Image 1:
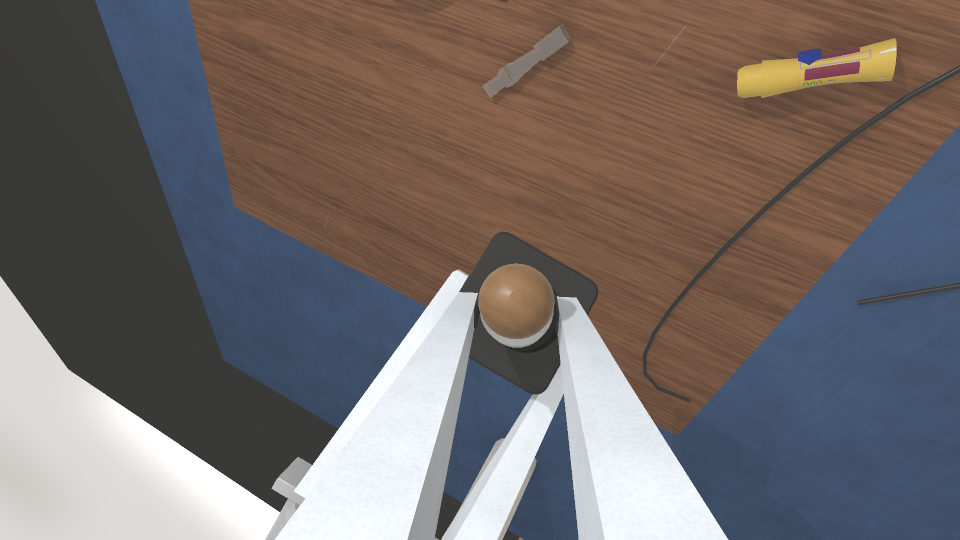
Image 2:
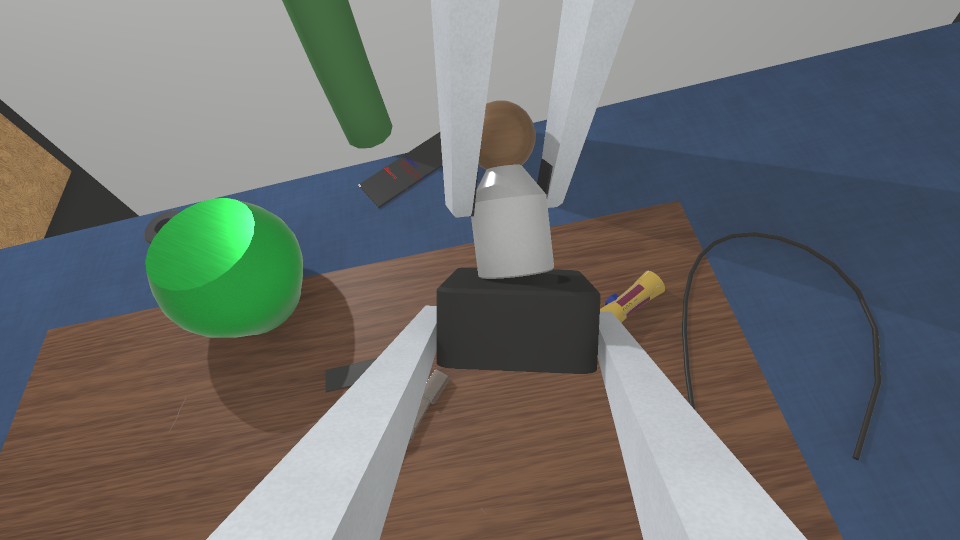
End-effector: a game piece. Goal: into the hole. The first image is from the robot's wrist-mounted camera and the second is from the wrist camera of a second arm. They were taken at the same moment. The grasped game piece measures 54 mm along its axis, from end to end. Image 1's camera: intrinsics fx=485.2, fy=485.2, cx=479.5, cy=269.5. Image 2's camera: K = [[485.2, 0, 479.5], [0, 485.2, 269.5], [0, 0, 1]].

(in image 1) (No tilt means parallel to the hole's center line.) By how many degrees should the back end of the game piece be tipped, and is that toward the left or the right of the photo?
6°, toward the right.
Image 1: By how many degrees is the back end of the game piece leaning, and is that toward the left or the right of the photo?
6°, toward the left.
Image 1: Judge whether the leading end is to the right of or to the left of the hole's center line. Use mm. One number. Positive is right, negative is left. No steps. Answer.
-3.8
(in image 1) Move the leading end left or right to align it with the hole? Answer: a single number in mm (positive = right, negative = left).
3.8
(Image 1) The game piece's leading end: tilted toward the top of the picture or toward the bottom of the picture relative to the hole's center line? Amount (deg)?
5 deg down
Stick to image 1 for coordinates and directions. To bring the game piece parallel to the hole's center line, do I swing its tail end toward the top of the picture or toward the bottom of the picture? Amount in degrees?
5 deg down
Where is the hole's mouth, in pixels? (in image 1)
(526, 314)
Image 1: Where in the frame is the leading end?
(516, 314)
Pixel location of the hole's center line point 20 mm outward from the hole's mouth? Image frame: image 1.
(533, 314)
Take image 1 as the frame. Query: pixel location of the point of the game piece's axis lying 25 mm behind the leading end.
(516, 307)
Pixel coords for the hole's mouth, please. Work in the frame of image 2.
(526, 277)
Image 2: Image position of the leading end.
(516, 272)
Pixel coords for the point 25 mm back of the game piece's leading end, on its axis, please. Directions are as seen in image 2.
(507, 194)
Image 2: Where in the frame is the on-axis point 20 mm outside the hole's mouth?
(527, 215)
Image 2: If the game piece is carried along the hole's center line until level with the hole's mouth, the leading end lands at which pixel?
(516, 278)
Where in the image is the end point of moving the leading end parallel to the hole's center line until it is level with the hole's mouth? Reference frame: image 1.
(516, 314)
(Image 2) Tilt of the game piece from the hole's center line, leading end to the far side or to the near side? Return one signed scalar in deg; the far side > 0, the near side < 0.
-2
